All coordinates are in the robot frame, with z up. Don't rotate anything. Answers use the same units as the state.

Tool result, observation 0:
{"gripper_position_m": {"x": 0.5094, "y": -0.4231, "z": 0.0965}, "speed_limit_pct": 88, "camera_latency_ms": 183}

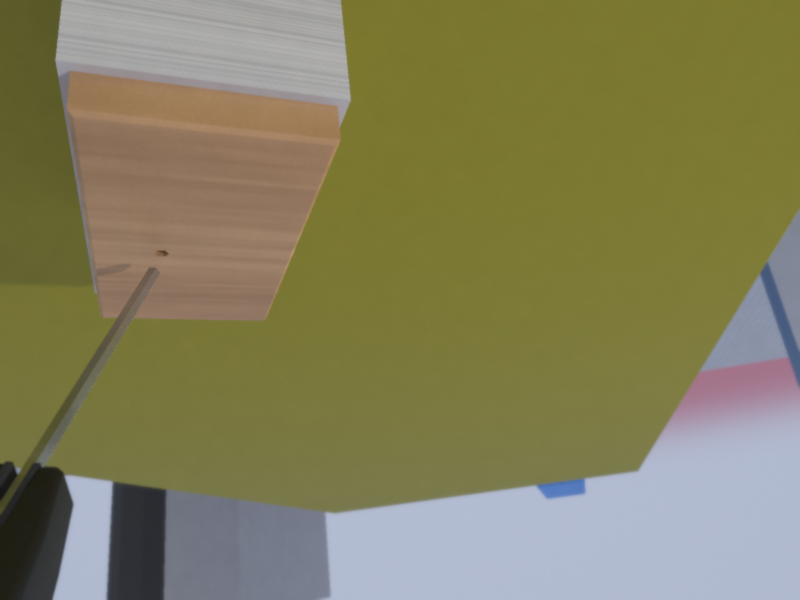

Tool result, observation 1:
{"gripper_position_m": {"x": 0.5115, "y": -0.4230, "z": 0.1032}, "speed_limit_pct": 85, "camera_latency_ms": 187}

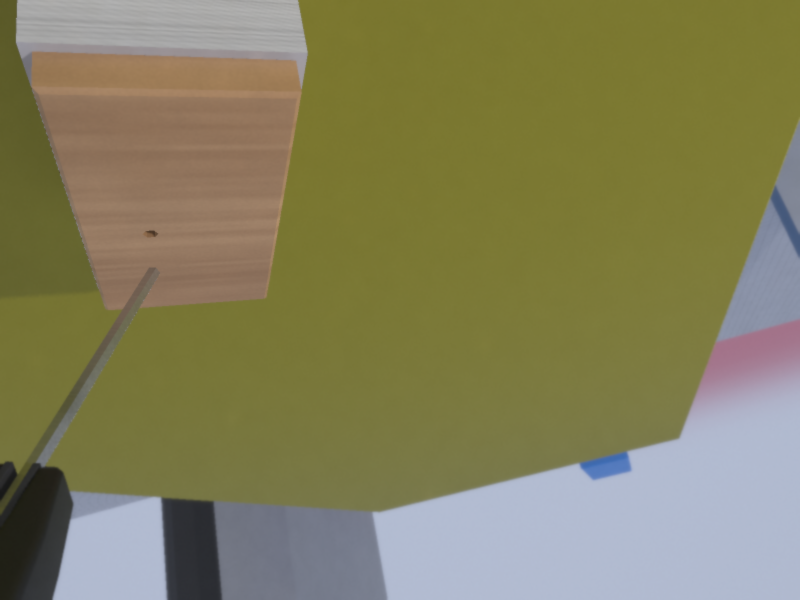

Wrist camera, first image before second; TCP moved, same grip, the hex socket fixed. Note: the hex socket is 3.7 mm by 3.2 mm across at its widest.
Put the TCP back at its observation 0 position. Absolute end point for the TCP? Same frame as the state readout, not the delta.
{"x": 0.5094, "y": -0.4231, "z": 0.0965}

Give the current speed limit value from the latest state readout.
85%

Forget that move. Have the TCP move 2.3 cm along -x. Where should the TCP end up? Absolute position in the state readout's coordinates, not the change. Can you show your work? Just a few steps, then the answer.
Now at {"x": 0.5115, "y": -0.4230, "z": 0.1032}
Move by {"x": -0.0230, "y": 0.0000, "z": 0.0000}
x: 0.5115 - 0.0230 = 0.4885
y: -0.4230 + 0.0000 = -0.4230
z: 0.1032 + 0.0000 = 0.1032
=> {"x": 0.4885, "y": -0.4230, "z": 0.1032}

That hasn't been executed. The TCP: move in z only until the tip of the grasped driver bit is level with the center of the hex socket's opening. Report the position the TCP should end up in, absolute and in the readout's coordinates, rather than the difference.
{"x": 0.5115, "y": -0.4230, "z": 0.0919}
